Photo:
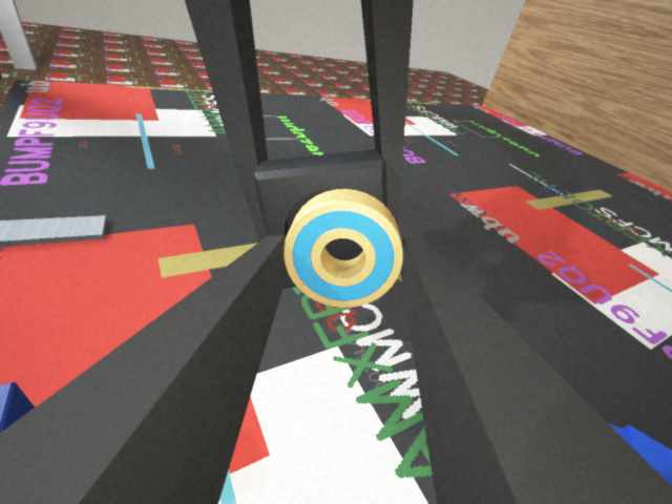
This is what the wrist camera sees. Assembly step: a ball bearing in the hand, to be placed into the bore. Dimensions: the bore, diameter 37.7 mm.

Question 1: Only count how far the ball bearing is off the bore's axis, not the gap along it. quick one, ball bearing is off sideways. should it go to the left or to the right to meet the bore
to the left
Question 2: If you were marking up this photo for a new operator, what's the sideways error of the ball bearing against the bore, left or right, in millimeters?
Right, 4.7 mm
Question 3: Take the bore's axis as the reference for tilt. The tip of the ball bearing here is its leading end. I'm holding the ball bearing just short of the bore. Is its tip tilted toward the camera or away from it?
Away from the camera.
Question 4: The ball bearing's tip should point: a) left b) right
a
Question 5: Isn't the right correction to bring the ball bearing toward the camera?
No
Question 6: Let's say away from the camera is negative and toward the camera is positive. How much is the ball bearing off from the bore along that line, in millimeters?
+6.2 mm
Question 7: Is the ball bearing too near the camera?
Yes
